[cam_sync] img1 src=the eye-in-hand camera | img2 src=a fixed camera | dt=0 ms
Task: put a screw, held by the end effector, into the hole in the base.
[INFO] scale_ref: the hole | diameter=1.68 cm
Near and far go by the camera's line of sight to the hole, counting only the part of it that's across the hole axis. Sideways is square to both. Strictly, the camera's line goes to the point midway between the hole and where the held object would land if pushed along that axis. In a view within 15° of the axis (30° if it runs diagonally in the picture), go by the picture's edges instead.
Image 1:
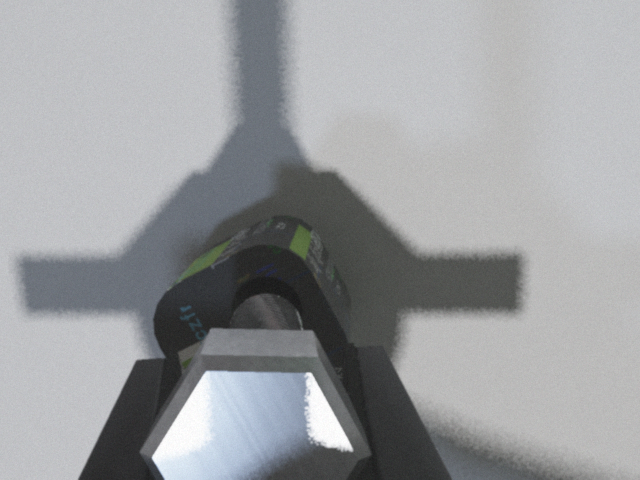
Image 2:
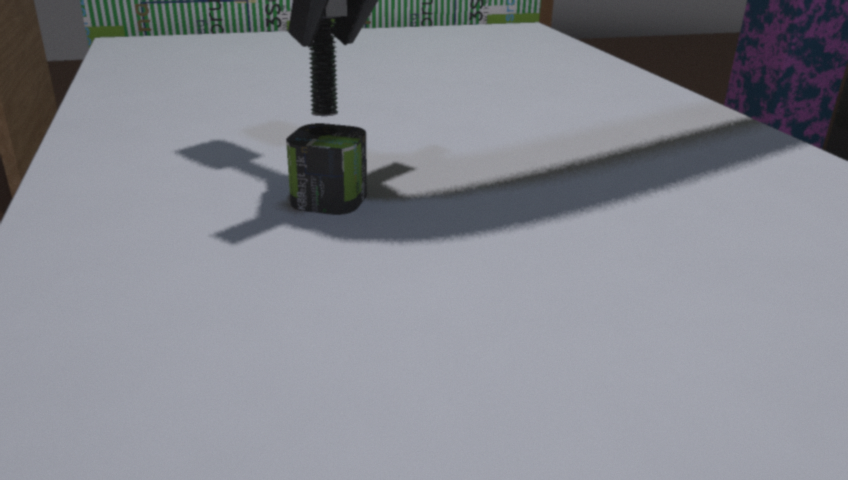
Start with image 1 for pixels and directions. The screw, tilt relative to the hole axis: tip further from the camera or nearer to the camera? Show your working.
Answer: If it were straight, the screw would be seen about 20° from end-on
It's seen about 13° from end-on
Its tail end leans 20 - 13 = 7° nearer to the camera, so its tip points further from the camera
Final answer: Further
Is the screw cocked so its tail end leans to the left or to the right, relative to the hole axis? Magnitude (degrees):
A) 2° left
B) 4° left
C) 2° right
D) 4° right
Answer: D
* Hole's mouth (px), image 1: [266, 311]
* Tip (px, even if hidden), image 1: [266, 327]
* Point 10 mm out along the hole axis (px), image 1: [261, 325]
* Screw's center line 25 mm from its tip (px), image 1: [264, 359]
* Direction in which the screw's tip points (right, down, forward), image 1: [-0.06, -0.11, 0.99]
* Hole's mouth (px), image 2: [323, 131]
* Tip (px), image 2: [324, 114]
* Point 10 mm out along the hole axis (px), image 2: [322, 114]
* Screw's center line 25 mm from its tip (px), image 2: [323, 69]
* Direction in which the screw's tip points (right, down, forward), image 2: [-0.02, 0.95, 0.33]
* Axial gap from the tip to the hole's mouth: 9.9 mm
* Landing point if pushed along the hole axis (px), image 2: [325, 130]
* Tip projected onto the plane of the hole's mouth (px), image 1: [271, 313]
